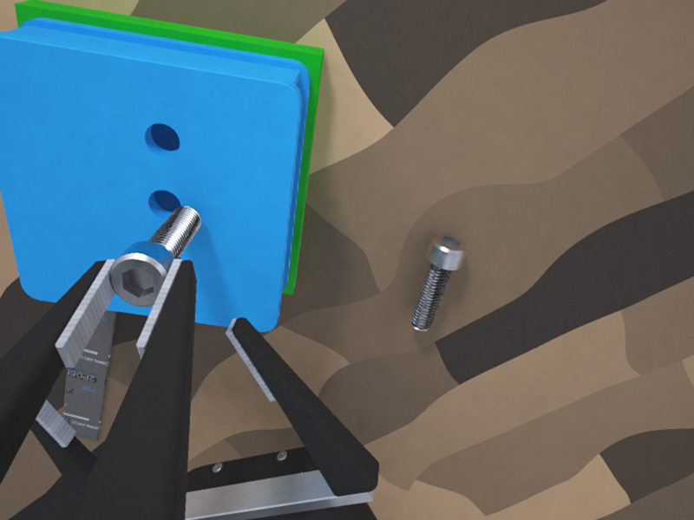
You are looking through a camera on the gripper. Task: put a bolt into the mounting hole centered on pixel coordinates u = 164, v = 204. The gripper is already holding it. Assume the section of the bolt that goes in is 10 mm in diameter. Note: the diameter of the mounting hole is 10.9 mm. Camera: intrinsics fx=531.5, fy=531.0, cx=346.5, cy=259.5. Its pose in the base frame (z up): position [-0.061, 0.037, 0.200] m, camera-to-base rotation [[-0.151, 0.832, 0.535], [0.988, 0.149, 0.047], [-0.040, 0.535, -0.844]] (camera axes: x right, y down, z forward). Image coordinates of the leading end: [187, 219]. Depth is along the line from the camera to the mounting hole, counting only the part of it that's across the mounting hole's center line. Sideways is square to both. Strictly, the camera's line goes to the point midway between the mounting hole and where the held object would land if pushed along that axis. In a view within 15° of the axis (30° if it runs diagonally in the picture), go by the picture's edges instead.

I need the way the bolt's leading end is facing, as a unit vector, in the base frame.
[0.13, -0.02, -0.99]

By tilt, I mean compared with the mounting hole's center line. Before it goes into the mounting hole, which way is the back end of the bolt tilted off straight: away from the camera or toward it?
The back end is tilted 7° toward the camera.

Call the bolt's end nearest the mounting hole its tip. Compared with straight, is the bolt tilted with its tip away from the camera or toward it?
It's tilted with its tip away from the camera.

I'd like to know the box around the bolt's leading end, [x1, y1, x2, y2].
[172, 205, 201, 232]

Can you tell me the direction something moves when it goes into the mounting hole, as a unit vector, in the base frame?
[0.00, 0.00, -1.00]

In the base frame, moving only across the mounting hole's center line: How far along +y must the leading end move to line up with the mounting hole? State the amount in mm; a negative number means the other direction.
-8.4

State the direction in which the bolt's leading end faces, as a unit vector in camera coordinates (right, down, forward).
[0.00, -0.42, 0.91]

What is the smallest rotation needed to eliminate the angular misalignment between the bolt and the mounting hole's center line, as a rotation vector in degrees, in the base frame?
[1, 8, 0]

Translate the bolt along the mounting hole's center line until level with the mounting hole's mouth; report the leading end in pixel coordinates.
[189, 214]
